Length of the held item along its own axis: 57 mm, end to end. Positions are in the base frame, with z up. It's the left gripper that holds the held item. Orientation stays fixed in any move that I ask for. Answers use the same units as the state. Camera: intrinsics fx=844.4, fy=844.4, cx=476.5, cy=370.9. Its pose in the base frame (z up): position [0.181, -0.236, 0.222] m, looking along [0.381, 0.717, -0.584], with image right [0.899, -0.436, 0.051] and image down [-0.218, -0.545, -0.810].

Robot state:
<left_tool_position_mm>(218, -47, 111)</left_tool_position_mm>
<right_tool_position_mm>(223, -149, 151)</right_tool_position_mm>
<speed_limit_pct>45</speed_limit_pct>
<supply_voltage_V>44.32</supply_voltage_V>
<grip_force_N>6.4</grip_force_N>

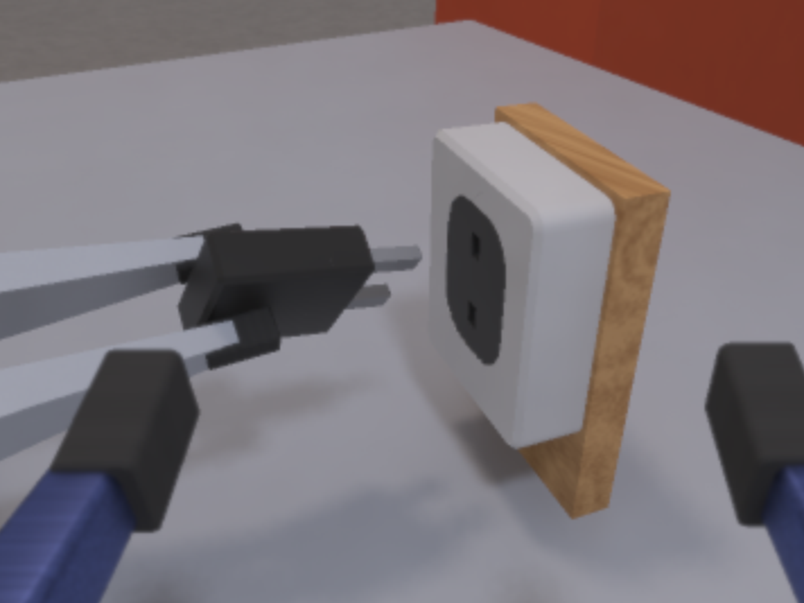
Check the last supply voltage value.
44.32 V
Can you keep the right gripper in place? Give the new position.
(223, -149, 151)
